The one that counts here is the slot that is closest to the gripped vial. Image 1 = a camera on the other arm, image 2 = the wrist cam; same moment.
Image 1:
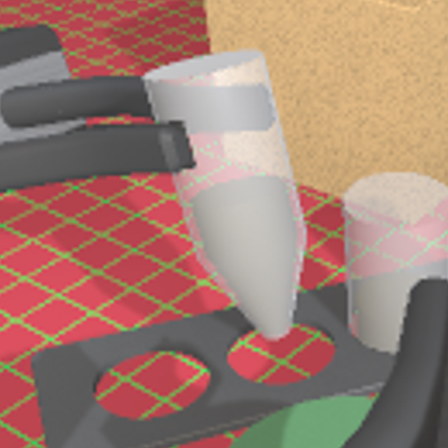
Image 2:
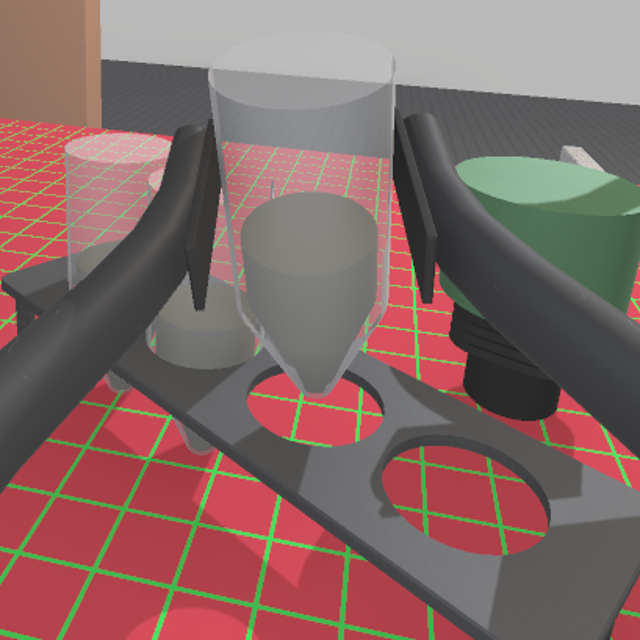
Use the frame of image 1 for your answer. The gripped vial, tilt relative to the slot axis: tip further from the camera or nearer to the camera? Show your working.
If it were straight, the gripped vial would be seen about 52° from end-on
It's seen about 67° from end-on
Its rear end leans 67 - 52 = 15° further from the camera, so its tip points nearer to the camera
Answer: Nearer
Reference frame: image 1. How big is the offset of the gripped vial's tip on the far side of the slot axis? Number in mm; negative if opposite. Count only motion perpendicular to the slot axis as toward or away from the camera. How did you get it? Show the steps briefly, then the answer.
Image 1: tip at [276, 333], slot at [281, 348]
Image 2: tip at [315, 384], slot at [315, 399]
Let g be the gap along the axis, d the offset away from image 1's camera, and s the offset to the right in image 1
s ≈ -0.8 mm
In image 1 it looks 4.0 mm out along the axis: 0.78 g + 0.63 d = 4.0
In image 2 it looks 3.0 mm out along the axis: 0.82 g - 0.38 d + 0.43 s = 3.0
Solving: g = 4.5 mm, d = 0.8 mm
Answer: 0.8
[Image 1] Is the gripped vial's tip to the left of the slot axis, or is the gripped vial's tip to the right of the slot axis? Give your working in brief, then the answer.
Tip at [276, 333], slot at [281, 348]
Gap along the axis ≈ 4.4 mm
Pushed straight in, it lands at [278, 346]
Its miss has a component of 3.0 px to the left
Scale that way ≈ 3.8 px/mm
Offset = 3.0 / 3.8 = 0.8 mm
Answer: Left
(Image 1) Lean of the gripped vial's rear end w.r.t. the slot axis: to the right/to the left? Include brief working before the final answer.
Tip at [276, 333]
50 mm back along its center line: [227, 151]
If it were straight, that would be at [258, 167]
The difference has a component of 30.7 px to the left
At about 4.29 px/mm, that's 30.7 / 4.29 = 7.2 mm
Its rear end leans asin(7.2 / 50) = 8° that way, so its tip points to the right
Answer: Left
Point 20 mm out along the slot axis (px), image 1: [275, 288]
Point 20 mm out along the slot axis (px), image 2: [323, 314]
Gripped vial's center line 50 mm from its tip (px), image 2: [306, 182]
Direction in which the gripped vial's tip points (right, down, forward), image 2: [0.08, 0.84, 0.54]
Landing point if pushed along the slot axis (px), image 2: [313, 403]
